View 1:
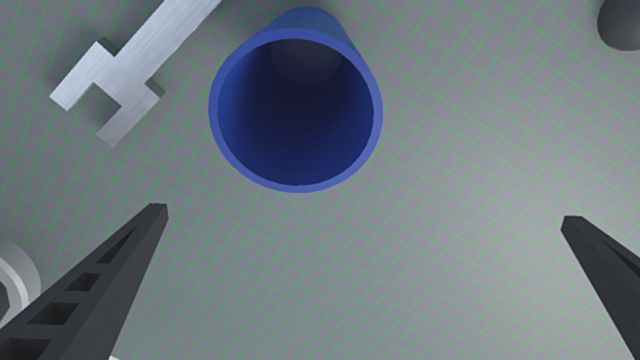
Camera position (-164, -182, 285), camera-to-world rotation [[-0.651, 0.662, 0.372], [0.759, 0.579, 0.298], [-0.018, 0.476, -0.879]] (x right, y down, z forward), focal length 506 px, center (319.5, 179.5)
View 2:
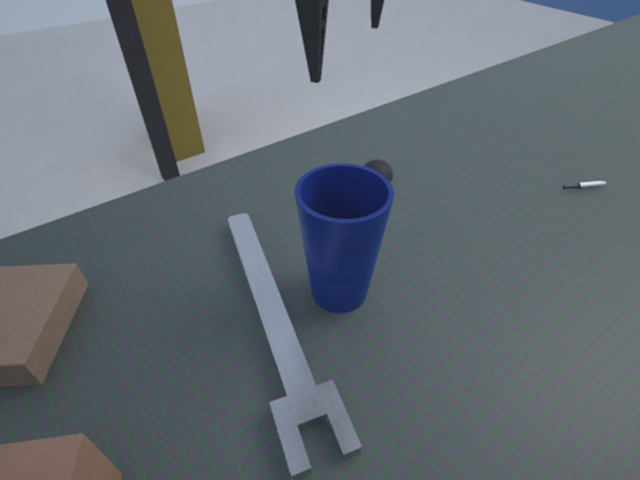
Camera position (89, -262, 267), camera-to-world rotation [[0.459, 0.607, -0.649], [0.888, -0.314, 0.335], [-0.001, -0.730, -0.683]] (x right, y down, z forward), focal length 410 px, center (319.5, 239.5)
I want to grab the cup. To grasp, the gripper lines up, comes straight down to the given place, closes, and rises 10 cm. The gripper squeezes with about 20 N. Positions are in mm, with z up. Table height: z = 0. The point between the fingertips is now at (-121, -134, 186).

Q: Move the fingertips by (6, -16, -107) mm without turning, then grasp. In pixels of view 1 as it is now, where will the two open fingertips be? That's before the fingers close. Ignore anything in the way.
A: (200, 61) and (421, 68)

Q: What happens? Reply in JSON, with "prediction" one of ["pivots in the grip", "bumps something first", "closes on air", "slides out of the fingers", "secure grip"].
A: {"prediction": "secure grip"}

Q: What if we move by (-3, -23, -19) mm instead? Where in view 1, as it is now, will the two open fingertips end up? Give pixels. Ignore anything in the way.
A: (118, 112) and (485, 122)
